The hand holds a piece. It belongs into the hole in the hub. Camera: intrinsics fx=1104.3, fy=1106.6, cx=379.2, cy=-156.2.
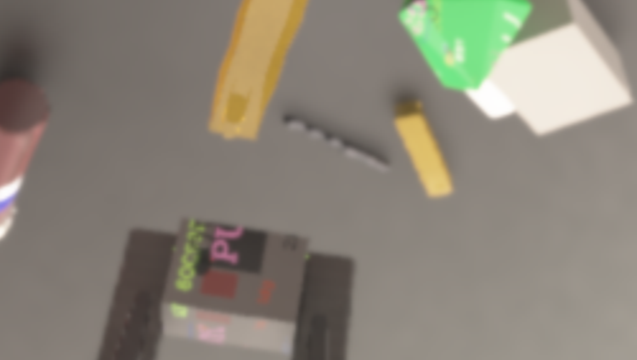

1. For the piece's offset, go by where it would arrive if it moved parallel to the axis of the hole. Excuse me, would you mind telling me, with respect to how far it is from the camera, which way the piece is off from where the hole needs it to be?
Too near the camera
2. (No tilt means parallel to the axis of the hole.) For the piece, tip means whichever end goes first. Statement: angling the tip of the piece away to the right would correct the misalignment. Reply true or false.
true
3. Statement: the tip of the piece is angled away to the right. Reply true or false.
false
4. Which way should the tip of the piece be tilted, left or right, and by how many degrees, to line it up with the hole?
Right, 8 degrees
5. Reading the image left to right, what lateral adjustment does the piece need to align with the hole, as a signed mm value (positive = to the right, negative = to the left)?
-3.6 mm
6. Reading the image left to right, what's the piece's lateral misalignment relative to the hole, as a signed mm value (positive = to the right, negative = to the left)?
+3.6 mm
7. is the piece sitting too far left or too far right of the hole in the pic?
too far right
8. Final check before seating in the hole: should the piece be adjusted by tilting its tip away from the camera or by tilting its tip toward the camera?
It should be adjusted by tilting its tip 2° away from the camera.
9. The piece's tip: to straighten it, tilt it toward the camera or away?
Away, by 2°.
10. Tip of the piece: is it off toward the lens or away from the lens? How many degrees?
Toward the lens, 2°
